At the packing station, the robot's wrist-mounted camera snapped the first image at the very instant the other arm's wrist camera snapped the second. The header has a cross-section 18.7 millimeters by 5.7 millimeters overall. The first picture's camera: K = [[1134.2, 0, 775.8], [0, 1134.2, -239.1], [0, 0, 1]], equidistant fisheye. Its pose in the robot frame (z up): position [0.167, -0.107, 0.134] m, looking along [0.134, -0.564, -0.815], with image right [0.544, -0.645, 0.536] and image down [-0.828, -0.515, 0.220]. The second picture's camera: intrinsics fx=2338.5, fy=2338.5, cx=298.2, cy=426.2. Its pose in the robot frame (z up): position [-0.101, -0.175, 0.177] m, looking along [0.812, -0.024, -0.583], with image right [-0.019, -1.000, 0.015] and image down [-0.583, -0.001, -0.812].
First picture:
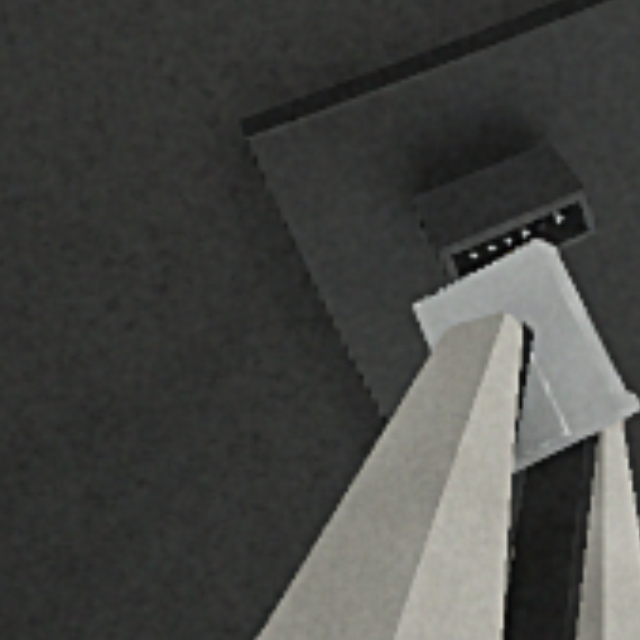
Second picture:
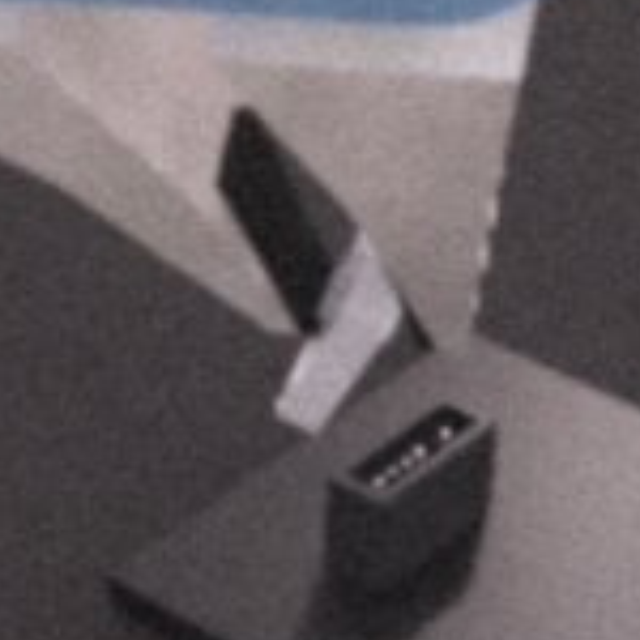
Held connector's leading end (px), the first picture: (482, 274)
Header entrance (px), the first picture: (521, 243)
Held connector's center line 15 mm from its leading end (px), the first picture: (533, 386)
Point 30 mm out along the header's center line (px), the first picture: (621, 388)
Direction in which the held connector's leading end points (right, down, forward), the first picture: [-0.48, -0.66, 0.58]
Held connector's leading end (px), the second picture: (320, 365)
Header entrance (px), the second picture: (413, 446)
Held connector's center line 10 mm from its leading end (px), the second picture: (353, 318)
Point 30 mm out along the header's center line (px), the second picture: (426, 220)
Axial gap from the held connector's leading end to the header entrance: 11.5 mm
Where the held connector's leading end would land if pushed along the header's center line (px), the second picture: (318, 448)
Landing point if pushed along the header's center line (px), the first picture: (452, 222)
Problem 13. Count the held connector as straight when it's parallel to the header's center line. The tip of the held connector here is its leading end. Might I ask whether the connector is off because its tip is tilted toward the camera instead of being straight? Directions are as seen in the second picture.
No
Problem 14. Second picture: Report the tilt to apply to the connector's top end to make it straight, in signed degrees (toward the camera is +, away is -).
-22°
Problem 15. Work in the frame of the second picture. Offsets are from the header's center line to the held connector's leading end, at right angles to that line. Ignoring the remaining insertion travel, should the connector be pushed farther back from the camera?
Yes.
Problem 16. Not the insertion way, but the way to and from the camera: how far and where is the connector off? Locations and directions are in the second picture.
1.2 mm too close to the camera
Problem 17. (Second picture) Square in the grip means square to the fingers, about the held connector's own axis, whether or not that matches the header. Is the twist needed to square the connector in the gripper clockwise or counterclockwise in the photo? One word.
counterclockwise
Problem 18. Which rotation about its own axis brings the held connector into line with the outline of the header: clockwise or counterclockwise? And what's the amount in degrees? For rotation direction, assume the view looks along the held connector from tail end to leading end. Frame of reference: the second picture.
24° clockwise
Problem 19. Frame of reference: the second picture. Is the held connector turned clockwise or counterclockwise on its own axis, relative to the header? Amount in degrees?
24° counterclockwise
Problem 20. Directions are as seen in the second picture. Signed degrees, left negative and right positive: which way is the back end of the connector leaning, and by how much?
+20°
